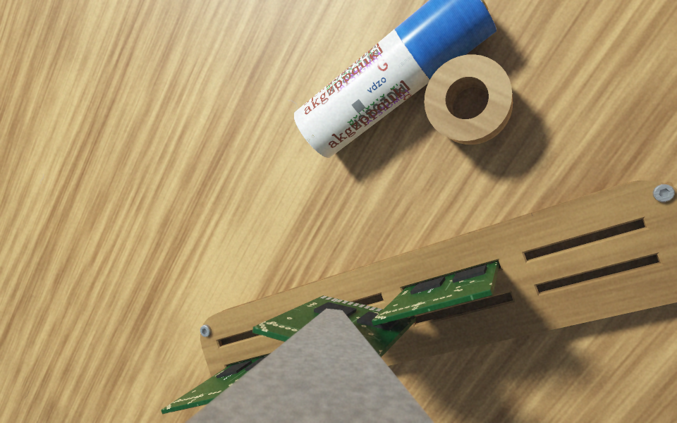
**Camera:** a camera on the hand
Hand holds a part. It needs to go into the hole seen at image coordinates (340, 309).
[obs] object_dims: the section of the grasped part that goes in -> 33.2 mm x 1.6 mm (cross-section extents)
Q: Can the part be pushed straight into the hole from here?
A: Not yet. Tilt the part's tail end 3° down in the image, pivoting on its leading end. Turn it 27° counterclockwise, as seen from its tail end. Move the part 14.9 mm left and 5.9 mm down in the image. Then guide it straight in.
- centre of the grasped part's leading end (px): (367,307)
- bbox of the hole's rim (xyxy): [301, 294, 383, 323]
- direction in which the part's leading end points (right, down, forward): [0.38, -0.02, 0.92]
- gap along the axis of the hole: 13.3 mm
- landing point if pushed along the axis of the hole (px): (378,298)
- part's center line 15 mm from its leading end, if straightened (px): (352,320)
